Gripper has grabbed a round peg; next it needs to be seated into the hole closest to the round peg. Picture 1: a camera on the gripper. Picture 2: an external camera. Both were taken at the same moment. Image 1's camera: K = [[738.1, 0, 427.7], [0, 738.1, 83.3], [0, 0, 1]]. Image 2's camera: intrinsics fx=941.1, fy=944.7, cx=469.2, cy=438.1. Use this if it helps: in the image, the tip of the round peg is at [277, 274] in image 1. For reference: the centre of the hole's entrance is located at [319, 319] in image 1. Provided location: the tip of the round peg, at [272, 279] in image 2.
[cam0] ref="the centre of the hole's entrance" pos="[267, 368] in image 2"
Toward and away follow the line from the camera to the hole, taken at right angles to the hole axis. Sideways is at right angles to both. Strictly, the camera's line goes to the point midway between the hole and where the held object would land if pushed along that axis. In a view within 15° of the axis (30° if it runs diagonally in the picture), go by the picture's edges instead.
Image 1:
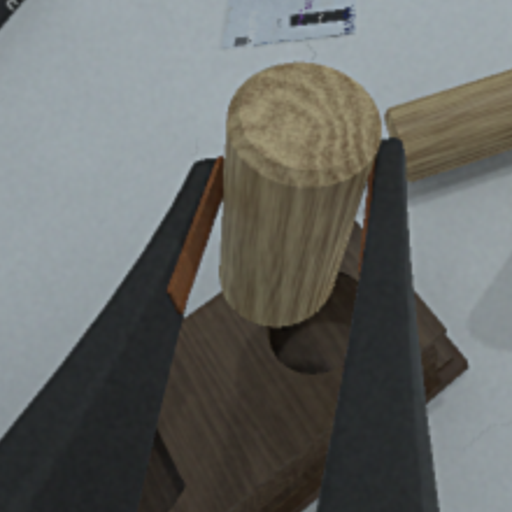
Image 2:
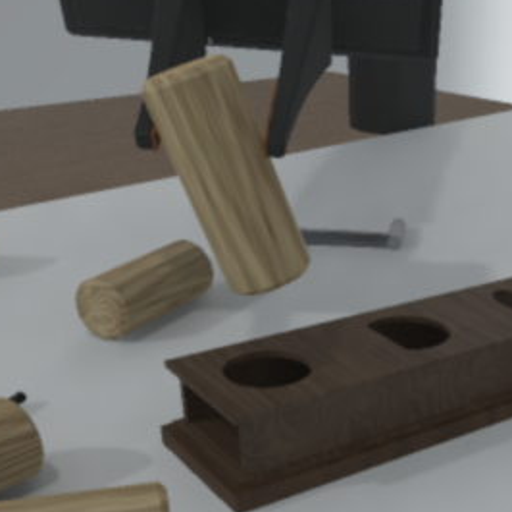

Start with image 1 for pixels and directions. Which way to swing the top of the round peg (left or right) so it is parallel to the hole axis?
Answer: Left

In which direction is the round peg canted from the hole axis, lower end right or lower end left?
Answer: Left

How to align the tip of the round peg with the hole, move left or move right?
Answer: Right

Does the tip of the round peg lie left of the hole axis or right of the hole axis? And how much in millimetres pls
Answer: 2.9 mm left
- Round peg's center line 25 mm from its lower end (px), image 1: [287, 221]
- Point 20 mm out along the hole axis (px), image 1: [300, 288]
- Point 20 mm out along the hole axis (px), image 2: [263, 308]
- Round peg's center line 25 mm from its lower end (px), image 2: [238, 199]
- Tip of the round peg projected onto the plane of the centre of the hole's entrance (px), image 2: [278, 368]
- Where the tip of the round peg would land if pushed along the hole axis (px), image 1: [306, 321]
